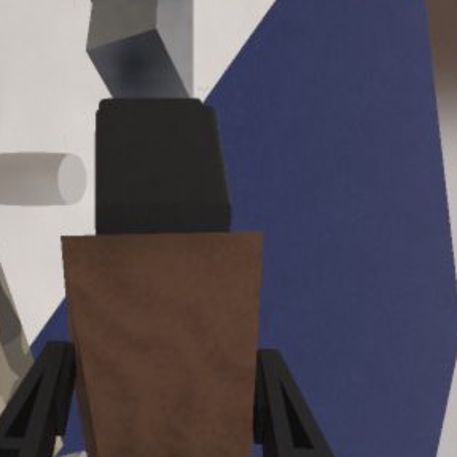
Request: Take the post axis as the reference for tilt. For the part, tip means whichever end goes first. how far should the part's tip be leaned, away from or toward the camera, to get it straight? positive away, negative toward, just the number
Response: -4°

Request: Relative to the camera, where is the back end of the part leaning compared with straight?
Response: Toward the camera

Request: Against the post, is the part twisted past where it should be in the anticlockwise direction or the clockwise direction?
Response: clockwise

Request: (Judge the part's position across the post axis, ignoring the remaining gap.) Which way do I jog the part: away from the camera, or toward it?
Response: toward

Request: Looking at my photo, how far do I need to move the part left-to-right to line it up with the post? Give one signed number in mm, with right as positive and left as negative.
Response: -2.5 mm

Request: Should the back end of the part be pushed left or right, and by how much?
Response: Left, 4°

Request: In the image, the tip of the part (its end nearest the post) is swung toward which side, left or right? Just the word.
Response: left

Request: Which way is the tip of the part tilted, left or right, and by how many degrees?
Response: Left, 4 degrees
